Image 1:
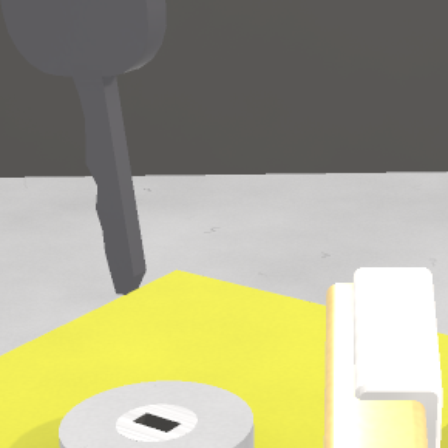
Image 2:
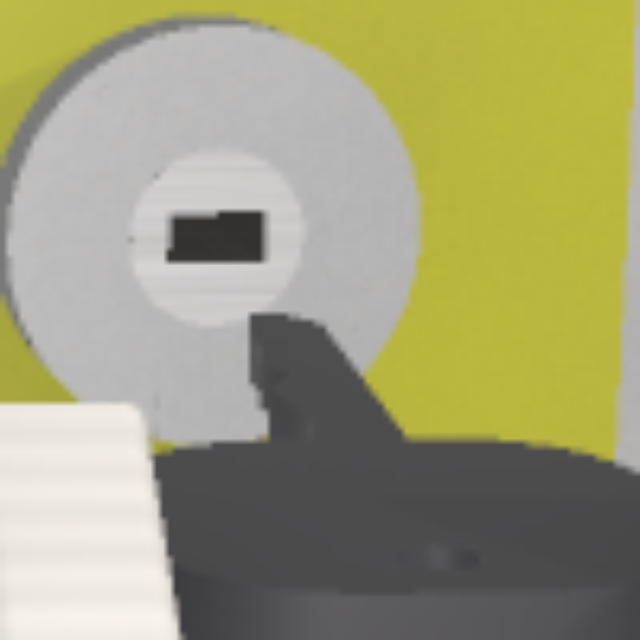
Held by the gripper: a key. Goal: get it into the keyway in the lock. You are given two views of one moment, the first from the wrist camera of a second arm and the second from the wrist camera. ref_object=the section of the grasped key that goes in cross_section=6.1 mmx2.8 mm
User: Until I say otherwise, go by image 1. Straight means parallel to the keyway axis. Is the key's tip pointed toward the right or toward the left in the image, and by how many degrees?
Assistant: Toward the right, 5.4°
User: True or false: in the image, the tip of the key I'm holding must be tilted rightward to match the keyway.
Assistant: False
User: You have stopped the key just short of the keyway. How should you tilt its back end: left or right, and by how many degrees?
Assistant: Right, 5.4°
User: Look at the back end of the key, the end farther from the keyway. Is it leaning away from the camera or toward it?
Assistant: Away
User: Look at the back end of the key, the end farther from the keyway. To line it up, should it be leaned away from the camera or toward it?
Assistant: Toward it
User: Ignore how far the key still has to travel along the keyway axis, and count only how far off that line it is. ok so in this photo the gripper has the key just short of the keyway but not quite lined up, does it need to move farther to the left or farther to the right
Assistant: farther to the right
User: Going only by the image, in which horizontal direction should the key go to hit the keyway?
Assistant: Rightward
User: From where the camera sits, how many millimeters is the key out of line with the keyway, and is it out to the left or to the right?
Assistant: 3.2 mm, to the left
